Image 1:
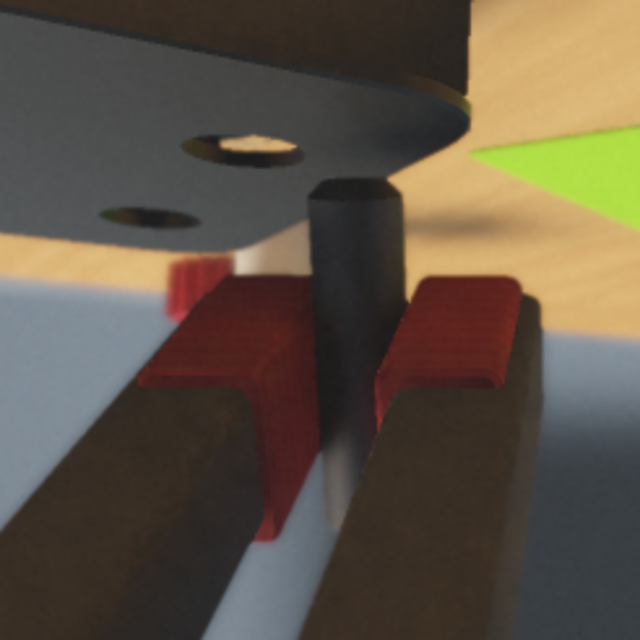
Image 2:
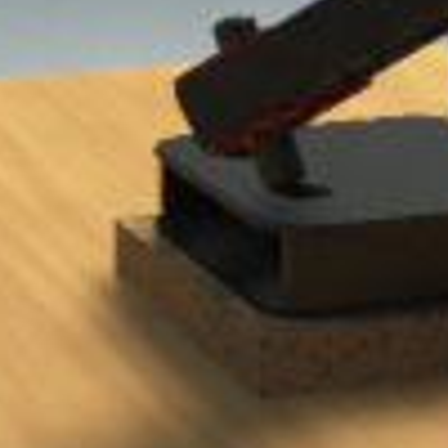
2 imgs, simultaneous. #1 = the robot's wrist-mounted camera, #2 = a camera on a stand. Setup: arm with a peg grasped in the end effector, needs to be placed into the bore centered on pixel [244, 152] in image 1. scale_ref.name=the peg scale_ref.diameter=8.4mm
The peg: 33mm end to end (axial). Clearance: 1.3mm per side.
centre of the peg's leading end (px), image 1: [354, 180]
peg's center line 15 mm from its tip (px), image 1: [362, 345]
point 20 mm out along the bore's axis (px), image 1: [230, 369]
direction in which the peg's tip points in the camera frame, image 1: [-0.01, -0.98, -0.19]
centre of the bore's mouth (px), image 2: [303, 191]
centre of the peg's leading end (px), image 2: [286, 187]
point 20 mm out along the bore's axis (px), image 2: [303, 86]
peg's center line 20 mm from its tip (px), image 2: [252, 82]
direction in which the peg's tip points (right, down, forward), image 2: [0.31, 0.94, -0.13]
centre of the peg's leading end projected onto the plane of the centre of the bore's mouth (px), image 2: [287, 206]
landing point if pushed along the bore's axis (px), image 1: [356, 140]
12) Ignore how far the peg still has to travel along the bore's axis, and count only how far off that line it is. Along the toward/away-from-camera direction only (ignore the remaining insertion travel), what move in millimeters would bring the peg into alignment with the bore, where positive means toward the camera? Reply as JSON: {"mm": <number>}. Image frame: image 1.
{"mm": -7}
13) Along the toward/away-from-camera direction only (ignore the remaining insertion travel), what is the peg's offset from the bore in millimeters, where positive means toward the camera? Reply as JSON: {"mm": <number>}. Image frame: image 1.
{"mm": 7}
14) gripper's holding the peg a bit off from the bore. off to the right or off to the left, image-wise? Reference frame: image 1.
to the right
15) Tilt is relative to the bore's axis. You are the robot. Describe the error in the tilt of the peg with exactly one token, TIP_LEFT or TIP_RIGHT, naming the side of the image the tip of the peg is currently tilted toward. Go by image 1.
TIP_LEFT
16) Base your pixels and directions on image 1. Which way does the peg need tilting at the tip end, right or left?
Right
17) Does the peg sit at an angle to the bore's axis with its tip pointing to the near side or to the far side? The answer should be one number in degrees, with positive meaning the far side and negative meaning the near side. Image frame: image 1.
-21
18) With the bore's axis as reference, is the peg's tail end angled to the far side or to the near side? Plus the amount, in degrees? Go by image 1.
21° to the far side
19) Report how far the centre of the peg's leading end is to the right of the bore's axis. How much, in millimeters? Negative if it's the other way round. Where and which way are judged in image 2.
-3
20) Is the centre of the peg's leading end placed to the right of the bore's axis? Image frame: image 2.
no
